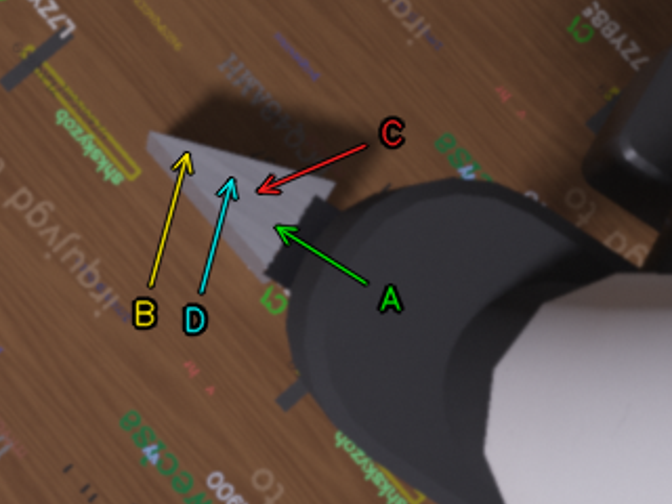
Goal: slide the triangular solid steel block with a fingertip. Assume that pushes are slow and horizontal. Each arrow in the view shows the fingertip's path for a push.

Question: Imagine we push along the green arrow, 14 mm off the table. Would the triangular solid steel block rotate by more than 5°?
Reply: No
